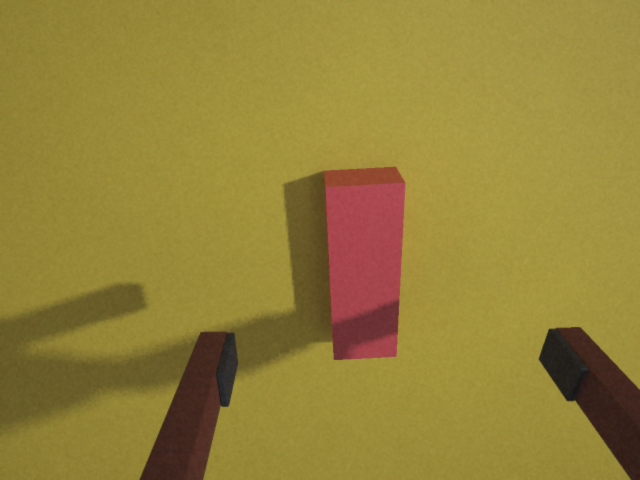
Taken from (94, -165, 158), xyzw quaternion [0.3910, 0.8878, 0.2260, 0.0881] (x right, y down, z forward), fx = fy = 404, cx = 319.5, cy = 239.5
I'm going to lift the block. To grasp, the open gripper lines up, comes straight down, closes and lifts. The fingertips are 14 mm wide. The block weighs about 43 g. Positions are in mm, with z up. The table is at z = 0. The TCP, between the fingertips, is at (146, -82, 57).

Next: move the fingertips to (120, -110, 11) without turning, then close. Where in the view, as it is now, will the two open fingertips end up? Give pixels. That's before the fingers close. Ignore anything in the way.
(238, 189) and (501, 188)

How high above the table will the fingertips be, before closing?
11 mm

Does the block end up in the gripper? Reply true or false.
true
